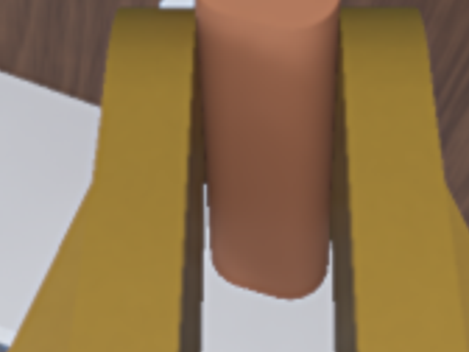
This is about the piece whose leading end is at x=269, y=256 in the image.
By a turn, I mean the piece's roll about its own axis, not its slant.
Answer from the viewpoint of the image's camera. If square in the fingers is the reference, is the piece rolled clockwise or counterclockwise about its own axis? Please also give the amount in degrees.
clockwise, 17 degrees
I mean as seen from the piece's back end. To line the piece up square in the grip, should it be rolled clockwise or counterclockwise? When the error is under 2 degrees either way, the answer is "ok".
counterclockwise
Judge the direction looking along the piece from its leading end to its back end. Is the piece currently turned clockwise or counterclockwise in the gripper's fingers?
counterclockwise
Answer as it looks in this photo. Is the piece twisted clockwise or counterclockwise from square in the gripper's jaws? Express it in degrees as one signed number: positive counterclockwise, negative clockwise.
-17
